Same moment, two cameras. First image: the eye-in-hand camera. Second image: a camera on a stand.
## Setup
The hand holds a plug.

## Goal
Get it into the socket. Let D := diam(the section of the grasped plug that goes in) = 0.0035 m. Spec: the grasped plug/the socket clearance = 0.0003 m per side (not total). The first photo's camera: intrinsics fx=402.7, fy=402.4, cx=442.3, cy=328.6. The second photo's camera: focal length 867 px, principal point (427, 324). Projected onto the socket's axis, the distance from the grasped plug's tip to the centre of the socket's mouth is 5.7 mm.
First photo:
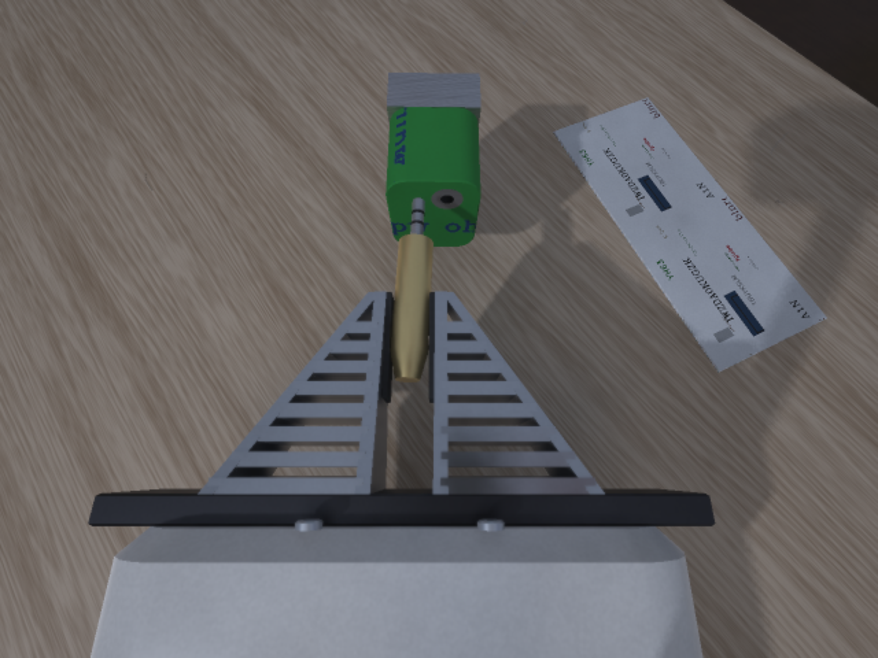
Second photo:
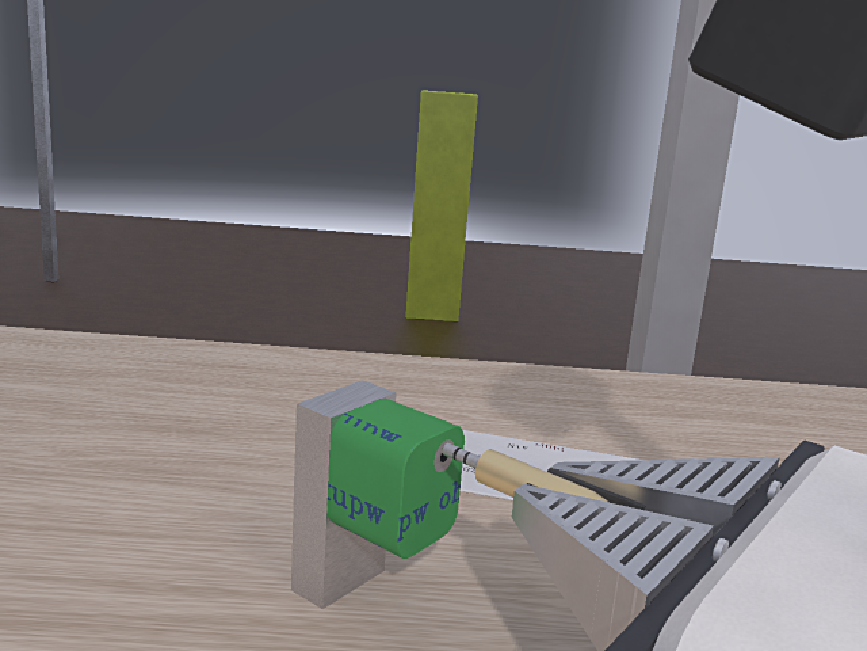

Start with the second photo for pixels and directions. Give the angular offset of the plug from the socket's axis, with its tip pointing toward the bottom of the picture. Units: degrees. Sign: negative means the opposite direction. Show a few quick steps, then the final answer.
Tip at (444, 448)
20 mm back along its center line: (504, 473)
If it were straight, that would be at (505, 473)
The difference has a component of 1.4 px toward the bottom of the picture
At about 3.87 px/mm, that's 1.4 / 3.87 = 0.4 mm
Its back end leans asin(0.4 / 20) = 1° that way, so its tip points toward the top of the picture
=> -1

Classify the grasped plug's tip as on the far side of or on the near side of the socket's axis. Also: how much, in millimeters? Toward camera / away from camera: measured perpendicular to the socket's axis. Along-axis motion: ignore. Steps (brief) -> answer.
The second photo: tip at (444, 448), socket at (444, 455)
The first photo: tip at (418, 200), socket at (447, 199)
Let g be the gap along the axis, d the offset away from the second photo's camera, and s the offset downward in the second photo
s ≈ -2.0 mm
In the second photo it looks -0.6 mm out along the axis: 0.86 g + 0.52 d = -0.6
In the first photo it looks -8.0 mm across the axis (right is positive): 0.85 d - 0.53 s = -8.0
Solving: g = 5.7 mm, d = -10.7 mm
=> Near side, 10.7 mm

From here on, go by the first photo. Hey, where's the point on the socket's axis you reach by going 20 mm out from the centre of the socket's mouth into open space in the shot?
(447, 257)

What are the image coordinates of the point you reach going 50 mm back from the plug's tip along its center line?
(407, 372)

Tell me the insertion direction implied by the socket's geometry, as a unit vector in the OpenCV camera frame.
[0.00, -0.94, 0.33]

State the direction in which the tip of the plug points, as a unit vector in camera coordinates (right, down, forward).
[0.03, -0.94, 0.33]

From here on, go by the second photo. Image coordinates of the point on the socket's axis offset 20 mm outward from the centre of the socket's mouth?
(502, 479)

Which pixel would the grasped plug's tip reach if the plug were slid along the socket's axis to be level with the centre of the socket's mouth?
(428, 441)

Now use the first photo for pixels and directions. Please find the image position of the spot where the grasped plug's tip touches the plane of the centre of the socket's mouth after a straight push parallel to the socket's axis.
(419, 183)
